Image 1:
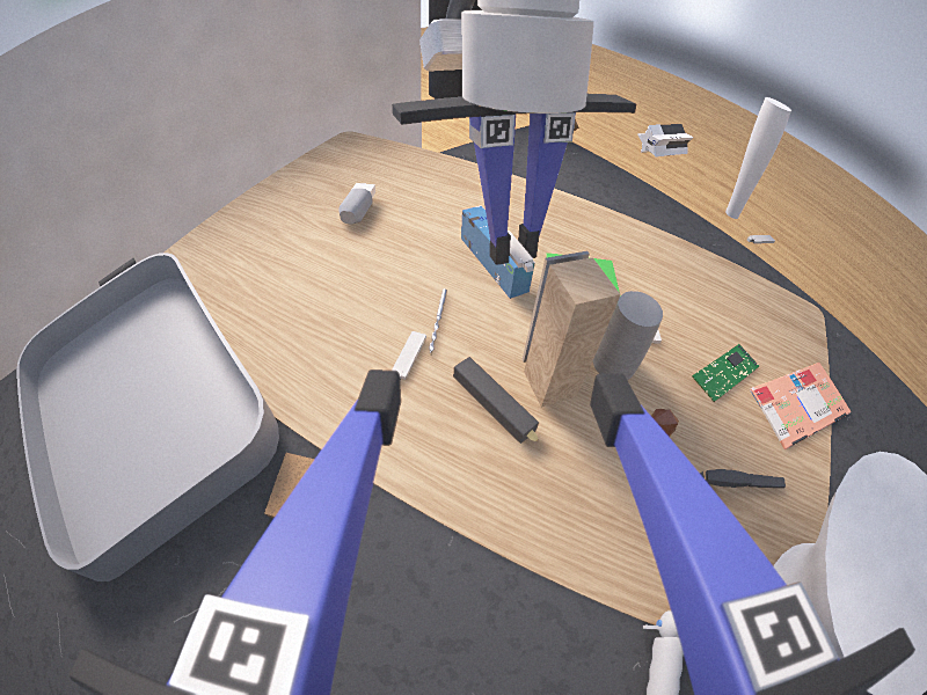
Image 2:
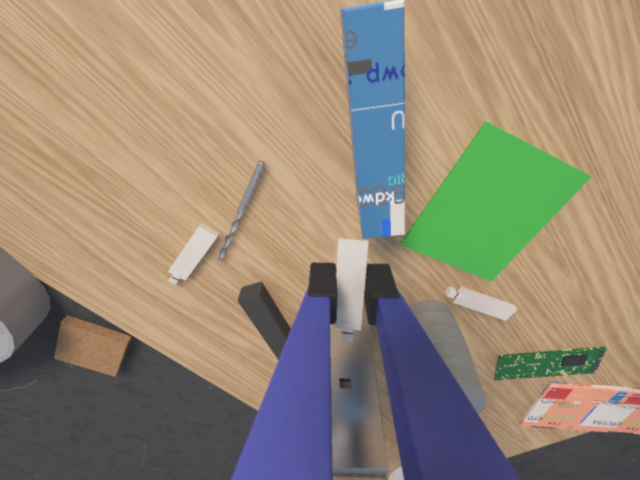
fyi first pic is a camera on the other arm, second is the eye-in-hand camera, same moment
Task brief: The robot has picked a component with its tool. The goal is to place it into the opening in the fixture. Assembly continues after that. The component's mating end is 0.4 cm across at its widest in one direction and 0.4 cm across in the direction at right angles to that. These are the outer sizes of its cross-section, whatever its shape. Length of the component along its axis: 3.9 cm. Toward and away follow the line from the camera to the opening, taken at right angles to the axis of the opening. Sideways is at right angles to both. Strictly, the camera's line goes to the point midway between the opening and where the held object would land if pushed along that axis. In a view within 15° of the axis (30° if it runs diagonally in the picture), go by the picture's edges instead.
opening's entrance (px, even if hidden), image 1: [552, 300]
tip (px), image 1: [530, 268]
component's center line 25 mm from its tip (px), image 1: [512, 246]
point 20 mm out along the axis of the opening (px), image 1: [536, 275]
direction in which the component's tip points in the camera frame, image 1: [0.32, 0.67, -0.67]
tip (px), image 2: [347, 338]
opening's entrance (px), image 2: [344, 383]
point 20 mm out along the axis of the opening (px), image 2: [348, 350]
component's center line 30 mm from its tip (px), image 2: [351, 266]
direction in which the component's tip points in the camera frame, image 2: [-0.01, 0.89, 0.45]
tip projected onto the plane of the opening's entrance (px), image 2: [342, 381]
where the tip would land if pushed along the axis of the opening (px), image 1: [550, 301]
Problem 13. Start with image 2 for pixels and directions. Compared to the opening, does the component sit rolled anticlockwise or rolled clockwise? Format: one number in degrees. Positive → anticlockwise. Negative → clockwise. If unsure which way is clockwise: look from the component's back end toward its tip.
-8
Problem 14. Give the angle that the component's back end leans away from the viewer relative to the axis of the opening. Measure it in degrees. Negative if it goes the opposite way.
+7
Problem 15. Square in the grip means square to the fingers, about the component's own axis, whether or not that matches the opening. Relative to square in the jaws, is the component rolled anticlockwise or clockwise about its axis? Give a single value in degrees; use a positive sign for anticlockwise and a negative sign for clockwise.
-8
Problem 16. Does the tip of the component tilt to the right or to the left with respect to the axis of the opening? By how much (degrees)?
right, 1°
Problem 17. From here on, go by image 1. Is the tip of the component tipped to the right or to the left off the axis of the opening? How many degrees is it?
right, 4°
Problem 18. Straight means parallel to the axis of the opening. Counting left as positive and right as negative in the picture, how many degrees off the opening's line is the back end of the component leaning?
4°
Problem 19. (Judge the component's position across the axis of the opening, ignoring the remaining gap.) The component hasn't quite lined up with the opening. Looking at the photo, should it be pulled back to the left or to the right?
It should be pulled back to the right.
